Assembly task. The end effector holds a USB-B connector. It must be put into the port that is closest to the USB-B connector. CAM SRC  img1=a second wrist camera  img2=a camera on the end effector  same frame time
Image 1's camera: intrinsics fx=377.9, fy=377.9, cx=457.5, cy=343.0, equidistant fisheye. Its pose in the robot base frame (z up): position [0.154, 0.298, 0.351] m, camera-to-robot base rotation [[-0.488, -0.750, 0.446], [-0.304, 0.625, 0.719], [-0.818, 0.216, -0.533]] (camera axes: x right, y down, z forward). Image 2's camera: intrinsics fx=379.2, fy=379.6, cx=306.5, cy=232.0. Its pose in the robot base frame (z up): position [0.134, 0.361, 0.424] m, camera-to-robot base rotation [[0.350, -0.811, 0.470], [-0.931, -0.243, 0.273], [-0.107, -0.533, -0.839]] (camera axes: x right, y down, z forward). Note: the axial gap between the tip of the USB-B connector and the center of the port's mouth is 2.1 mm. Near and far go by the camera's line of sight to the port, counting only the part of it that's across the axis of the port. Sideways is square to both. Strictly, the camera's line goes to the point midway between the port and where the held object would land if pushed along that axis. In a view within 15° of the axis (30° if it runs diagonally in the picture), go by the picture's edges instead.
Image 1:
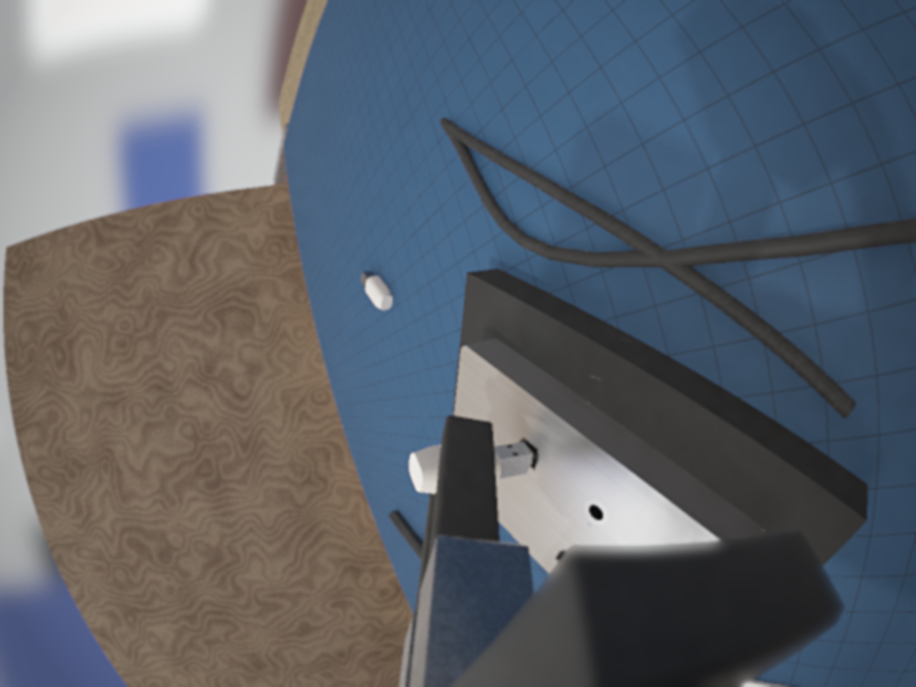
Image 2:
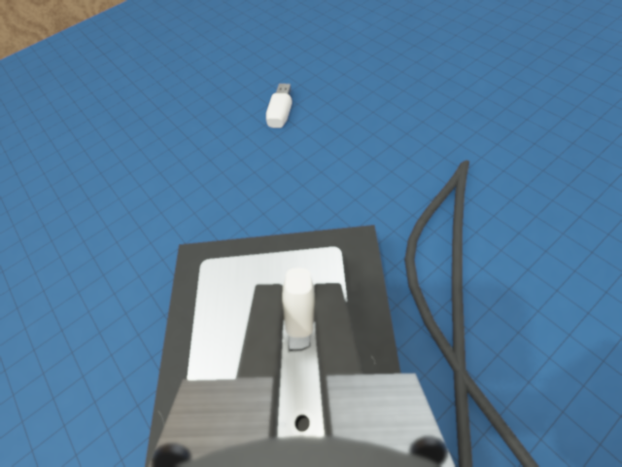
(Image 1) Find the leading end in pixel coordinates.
(525,456)
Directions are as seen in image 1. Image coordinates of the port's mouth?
(527,452)
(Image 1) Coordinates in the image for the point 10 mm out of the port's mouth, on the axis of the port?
(503,465)
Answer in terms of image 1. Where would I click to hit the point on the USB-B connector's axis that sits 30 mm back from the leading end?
(432,470)
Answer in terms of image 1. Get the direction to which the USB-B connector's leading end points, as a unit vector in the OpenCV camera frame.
[0.91, 0.00, 0.41]
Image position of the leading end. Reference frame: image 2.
(299,339)
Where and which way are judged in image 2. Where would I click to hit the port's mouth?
(299,339)
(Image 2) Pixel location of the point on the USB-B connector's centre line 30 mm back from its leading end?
(298,290)
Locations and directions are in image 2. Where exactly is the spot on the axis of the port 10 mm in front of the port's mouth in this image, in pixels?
(295,330)
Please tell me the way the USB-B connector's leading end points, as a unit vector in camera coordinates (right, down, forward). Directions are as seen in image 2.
[-0.01, 0.72, 0.69]
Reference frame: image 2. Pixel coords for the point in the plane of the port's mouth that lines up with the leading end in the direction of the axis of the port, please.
(299,341)
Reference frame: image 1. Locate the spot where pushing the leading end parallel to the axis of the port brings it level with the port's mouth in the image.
(529,453)
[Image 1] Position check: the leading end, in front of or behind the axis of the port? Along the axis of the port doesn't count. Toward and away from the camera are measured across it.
in front
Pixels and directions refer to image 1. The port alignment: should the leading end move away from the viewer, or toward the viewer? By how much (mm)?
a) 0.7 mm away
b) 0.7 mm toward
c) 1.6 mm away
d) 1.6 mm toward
a
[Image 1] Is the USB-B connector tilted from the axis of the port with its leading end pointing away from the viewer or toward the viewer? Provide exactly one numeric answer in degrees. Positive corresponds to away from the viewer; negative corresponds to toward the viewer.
-1
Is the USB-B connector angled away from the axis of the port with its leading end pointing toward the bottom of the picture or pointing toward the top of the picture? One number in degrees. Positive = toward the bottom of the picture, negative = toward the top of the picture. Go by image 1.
15
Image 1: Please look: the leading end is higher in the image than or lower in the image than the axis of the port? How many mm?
lower, 0.5 mm
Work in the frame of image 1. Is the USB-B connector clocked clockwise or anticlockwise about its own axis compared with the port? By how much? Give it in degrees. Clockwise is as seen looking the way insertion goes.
clockwise, 1 degree
